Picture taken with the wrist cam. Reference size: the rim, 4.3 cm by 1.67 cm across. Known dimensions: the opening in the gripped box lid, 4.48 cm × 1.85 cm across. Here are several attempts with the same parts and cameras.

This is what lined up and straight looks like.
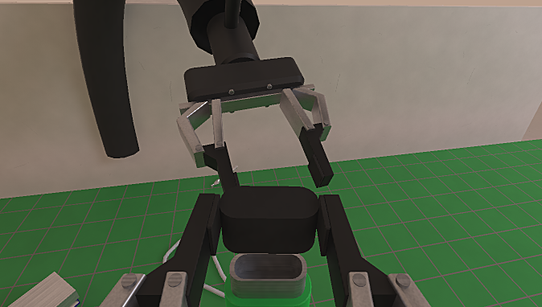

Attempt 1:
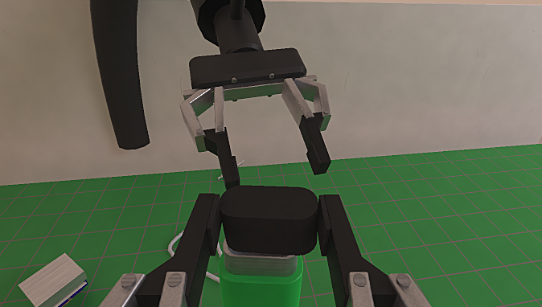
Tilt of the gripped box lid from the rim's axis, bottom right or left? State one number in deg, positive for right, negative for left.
+5

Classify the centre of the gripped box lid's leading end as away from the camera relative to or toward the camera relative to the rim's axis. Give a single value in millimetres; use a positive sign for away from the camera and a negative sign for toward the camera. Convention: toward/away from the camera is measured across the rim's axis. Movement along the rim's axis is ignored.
-8.9

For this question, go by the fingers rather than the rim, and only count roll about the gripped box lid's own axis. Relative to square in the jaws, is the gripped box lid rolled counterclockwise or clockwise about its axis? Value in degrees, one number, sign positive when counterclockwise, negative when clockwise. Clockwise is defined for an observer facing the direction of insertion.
-7

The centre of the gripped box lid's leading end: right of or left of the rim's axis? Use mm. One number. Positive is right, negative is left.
+5.5

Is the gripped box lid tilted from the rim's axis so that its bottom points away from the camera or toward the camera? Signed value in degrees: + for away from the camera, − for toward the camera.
0

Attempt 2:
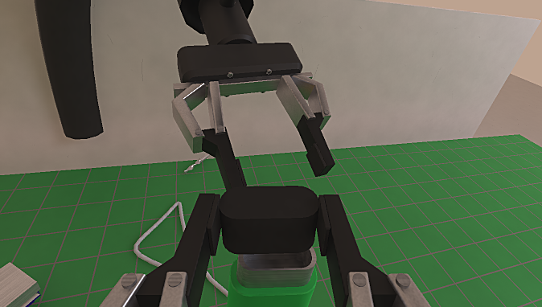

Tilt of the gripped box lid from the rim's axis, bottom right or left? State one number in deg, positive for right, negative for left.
+6

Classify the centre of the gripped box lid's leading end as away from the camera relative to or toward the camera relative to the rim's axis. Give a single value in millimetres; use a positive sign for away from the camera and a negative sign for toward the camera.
-1.5

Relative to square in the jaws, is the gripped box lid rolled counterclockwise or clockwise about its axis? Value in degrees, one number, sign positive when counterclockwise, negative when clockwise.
+2

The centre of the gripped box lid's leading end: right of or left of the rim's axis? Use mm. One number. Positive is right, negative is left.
-6.7

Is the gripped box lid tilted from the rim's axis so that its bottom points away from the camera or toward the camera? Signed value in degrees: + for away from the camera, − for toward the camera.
-1

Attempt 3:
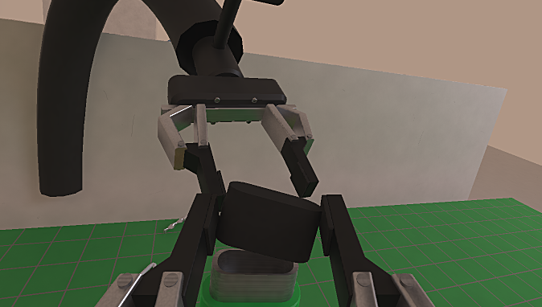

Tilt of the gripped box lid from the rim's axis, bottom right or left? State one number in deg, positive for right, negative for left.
-7

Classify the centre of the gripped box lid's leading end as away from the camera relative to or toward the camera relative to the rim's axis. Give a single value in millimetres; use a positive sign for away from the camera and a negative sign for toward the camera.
-1.7

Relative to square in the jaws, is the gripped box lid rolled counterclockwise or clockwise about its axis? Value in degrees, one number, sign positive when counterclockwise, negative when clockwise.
+4

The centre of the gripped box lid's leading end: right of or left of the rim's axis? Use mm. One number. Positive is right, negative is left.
+1.6

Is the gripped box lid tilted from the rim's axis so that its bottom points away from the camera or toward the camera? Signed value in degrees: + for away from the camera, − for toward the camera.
-17

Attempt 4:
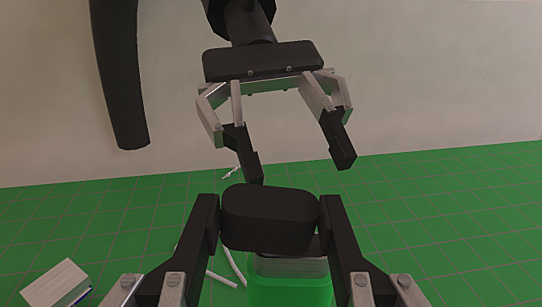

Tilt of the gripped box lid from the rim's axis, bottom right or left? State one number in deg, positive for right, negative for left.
-6

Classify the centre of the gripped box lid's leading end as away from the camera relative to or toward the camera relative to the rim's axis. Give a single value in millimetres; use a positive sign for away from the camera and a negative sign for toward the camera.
-1.8

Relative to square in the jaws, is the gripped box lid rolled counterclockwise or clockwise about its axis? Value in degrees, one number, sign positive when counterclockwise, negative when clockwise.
-1

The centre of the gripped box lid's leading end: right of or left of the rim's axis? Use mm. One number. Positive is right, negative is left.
-14.4

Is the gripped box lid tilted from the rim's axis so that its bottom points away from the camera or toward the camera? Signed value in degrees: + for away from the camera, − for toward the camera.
0

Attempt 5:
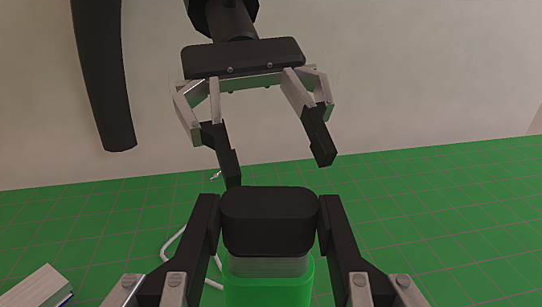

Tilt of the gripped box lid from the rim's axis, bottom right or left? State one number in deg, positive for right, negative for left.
0

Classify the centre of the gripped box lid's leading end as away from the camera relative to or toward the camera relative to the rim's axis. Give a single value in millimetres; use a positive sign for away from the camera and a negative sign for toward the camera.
+0.8

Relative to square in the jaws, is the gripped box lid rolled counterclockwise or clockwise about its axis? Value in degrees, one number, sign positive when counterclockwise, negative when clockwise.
0

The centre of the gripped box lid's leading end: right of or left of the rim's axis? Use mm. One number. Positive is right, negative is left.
+0.1

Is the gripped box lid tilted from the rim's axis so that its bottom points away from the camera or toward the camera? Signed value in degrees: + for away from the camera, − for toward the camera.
0

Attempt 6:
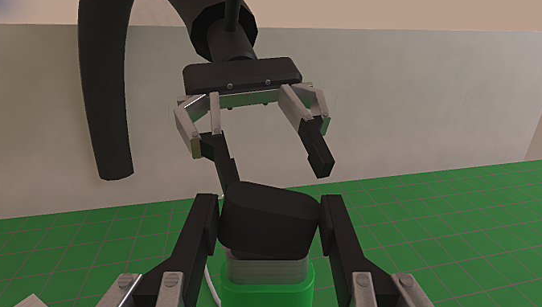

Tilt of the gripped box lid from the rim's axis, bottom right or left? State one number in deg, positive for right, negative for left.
-13

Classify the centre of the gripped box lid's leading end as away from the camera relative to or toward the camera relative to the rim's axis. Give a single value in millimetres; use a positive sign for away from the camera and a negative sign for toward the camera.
-0.6

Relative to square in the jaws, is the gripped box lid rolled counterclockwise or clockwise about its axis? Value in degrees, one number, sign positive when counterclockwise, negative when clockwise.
0

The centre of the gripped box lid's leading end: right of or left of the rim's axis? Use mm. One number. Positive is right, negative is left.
-2.2

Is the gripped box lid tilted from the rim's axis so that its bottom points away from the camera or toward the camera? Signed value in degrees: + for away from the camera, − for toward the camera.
-2
